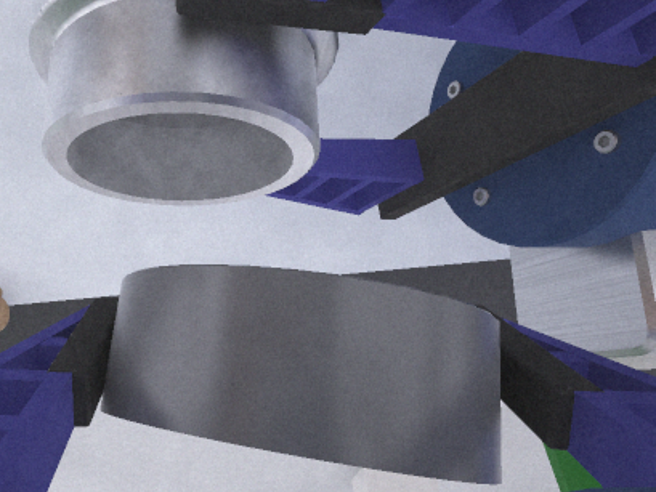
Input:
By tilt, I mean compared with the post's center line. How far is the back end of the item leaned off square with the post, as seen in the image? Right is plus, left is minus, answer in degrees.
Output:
-7°

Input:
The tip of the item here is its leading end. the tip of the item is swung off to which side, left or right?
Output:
right

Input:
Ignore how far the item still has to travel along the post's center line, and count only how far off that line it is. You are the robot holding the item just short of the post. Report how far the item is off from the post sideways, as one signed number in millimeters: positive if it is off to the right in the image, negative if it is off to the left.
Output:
+21.2 mm

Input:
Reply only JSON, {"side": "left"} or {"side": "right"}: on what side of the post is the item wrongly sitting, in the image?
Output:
{"side": "right"}

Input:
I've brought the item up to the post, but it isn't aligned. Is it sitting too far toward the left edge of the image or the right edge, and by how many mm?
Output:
The right edge, 21.2 mm

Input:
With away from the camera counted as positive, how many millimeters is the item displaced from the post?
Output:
-5.1 mm
